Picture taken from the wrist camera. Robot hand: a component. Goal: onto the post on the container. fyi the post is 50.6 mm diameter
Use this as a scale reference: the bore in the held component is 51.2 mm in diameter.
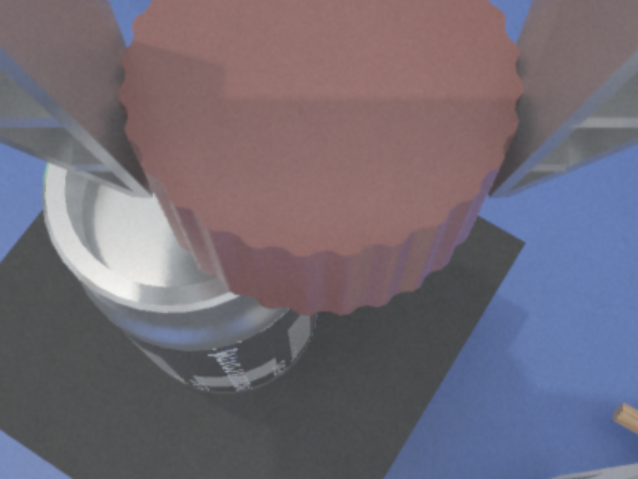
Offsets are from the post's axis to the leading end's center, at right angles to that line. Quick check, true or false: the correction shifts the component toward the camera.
False
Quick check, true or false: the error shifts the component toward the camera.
True
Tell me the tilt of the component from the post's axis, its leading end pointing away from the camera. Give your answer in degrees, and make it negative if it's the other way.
-3
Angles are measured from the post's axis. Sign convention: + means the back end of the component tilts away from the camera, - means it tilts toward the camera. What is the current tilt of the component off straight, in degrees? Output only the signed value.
+3
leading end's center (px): (320, 161)
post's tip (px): (175, 181)
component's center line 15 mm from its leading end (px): (320, 106)
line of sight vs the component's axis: 33°
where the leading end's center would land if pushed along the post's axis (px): (320, 185)
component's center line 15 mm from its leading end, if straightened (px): (321, 110)
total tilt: 3°
